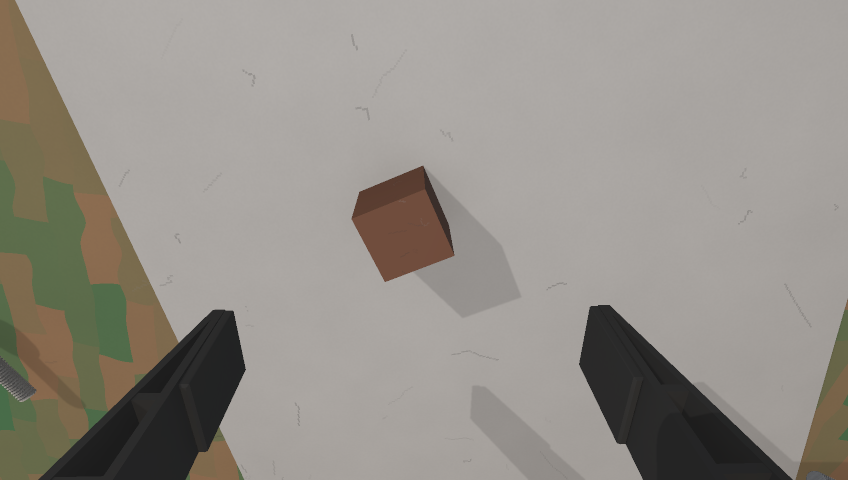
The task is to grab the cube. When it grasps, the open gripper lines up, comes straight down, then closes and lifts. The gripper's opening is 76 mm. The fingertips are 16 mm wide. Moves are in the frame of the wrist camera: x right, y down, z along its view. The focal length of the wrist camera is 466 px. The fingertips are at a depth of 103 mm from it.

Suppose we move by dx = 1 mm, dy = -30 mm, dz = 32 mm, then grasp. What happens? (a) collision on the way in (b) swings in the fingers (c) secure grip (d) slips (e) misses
c

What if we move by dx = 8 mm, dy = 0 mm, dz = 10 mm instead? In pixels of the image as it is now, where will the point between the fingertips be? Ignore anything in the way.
(447, 329)

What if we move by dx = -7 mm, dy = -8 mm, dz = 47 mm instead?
(395, 281)

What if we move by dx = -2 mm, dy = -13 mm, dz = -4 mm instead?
(404, 280)

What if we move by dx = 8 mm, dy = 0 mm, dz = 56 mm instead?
(441, 303)

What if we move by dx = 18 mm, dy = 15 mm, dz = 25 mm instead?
(479, 374)

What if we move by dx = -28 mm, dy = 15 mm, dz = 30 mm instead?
(317, 366)

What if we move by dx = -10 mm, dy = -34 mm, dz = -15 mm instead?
(358, 177)
